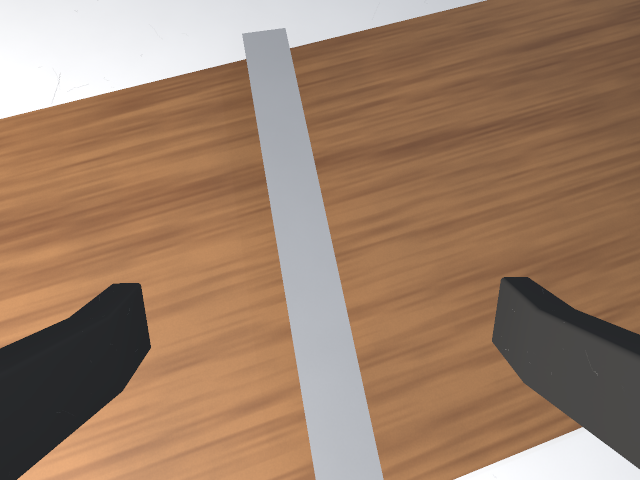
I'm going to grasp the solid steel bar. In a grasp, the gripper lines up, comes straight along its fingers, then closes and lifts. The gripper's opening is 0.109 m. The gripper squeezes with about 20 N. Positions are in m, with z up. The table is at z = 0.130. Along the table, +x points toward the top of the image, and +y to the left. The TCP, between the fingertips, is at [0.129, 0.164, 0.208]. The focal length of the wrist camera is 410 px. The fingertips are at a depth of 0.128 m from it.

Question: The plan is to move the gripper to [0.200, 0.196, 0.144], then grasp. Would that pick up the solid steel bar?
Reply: Yes

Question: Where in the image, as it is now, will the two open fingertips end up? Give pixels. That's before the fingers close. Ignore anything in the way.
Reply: [153, 203] and [364, 200]

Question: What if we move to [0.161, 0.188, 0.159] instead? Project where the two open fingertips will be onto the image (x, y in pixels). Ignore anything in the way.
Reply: [147, 266] and [389, 263]

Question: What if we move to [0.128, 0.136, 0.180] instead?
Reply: [250, 333] and [539, 328]

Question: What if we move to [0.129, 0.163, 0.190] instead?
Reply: [169, 327] and [478, 321]
